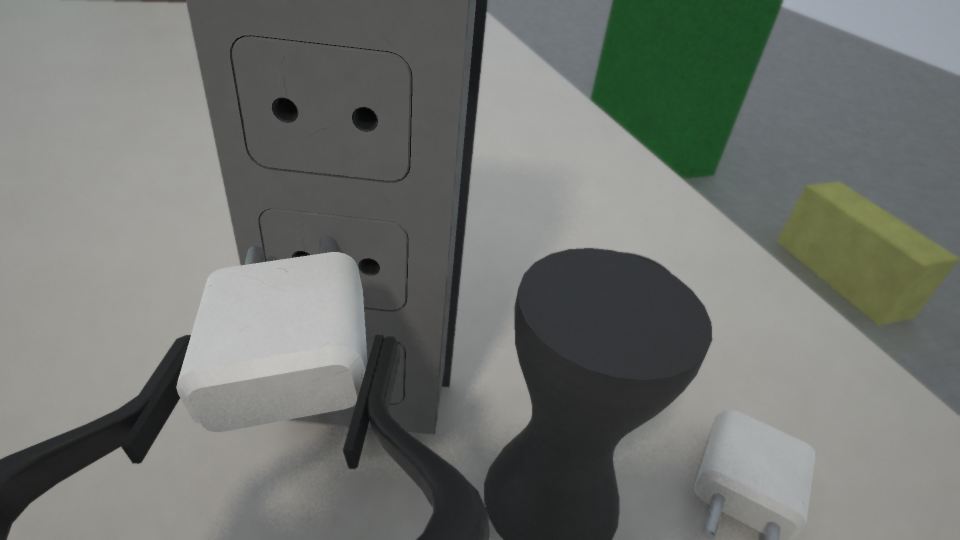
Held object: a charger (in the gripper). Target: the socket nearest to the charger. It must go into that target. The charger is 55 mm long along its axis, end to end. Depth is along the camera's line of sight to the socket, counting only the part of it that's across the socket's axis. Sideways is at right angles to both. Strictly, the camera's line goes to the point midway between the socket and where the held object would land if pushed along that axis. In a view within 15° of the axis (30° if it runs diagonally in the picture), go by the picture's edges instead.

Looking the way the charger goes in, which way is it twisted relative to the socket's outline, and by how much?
Counterclockwise, 7.9°

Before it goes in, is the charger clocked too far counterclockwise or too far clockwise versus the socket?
counterclockwise

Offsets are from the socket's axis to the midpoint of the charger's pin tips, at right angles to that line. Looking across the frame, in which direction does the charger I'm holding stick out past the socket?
To the left.

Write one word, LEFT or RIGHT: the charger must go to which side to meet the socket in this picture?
RIGHT

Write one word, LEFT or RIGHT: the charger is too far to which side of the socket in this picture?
LEFT

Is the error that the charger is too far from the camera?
No

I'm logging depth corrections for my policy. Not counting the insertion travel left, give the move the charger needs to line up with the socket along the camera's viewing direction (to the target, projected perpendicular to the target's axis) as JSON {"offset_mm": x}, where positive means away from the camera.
{"offset_mm": 1.7}

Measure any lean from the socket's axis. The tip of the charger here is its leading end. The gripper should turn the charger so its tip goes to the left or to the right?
So the tip goes to the right.

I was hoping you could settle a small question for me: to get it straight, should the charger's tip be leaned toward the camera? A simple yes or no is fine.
Yes

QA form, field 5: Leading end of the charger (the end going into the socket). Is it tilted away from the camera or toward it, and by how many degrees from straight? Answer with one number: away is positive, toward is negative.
8.2°
